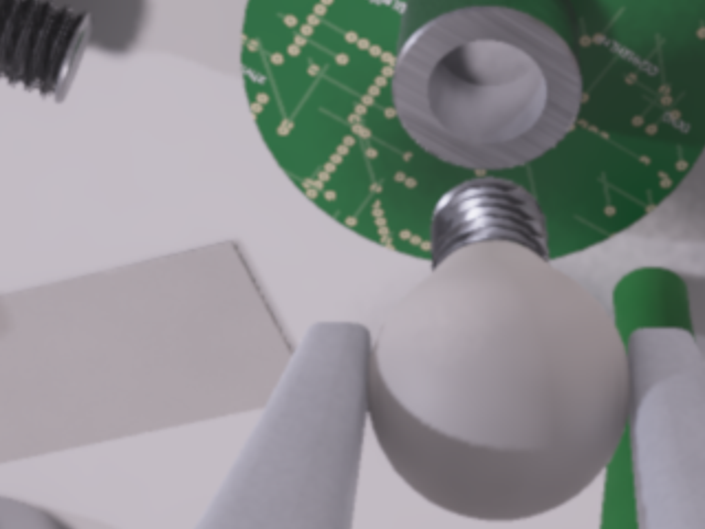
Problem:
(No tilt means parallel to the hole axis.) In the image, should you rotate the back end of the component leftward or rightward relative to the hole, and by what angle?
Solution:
Leftward, 3.1°
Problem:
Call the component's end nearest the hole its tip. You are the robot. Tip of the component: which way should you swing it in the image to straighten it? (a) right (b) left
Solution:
a
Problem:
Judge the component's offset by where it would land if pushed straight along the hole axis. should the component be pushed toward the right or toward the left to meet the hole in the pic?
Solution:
toward the left
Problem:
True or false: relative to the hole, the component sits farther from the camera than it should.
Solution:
True
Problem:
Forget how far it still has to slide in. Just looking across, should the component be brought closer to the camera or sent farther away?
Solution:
closer
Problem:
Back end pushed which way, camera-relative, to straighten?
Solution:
Away from the camera.
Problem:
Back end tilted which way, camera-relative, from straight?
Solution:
Toward the camera.
